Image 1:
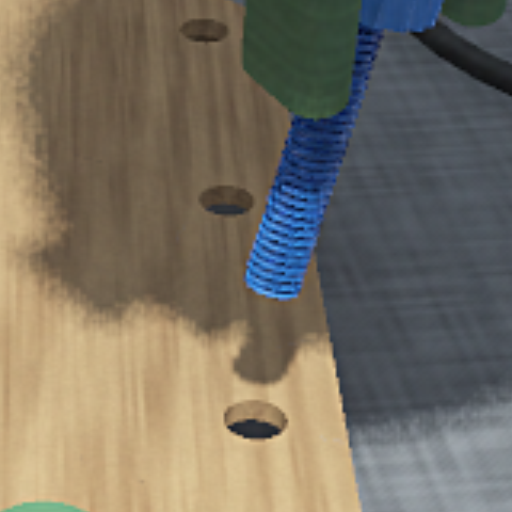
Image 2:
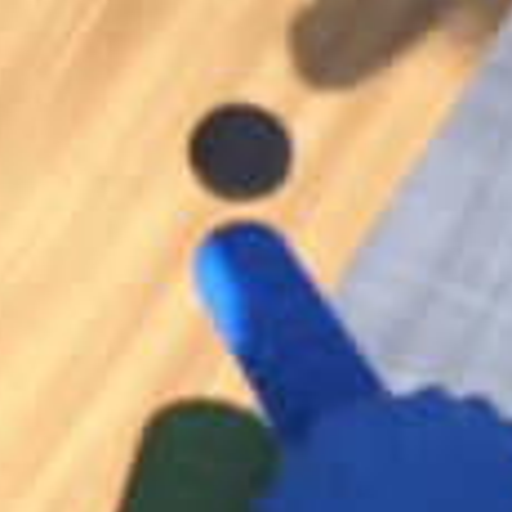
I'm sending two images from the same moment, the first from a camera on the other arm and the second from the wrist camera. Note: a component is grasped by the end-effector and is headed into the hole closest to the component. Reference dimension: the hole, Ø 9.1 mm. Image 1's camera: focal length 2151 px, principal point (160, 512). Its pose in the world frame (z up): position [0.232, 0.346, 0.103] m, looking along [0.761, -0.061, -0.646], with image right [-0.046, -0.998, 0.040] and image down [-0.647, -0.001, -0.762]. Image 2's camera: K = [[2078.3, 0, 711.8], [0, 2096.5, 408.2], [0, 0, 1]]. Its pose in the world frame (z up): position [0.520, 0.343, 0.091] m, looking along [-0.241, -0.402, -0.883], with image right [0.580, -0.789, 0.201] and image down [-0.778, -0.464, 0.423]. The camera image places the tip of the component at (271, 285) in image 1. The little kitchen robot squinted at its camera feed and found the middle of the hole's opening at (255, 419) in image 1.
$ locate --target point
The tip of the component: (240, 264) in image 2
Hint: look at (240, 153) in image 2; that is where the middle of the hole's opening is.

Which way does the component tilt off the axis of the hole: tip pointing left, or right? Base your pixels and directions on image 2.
left
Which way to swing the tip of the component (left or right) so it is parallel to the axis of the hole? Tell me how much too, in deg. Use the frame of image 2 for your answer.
13° right
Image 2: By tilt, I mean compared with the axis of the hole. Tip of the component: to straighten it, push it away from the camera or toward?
Away
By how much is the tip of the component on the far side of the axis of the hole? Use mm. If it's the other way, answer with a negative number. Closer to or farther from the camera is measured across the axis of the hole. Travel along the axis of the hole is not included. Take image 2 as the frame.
1
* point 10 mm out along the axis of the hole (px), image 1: (260, 362)
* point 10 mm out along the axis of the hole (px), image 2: (240, 192)
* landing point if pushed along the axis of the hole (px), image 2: (240, 164)
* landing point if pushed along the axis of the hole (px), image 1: (259, 423)
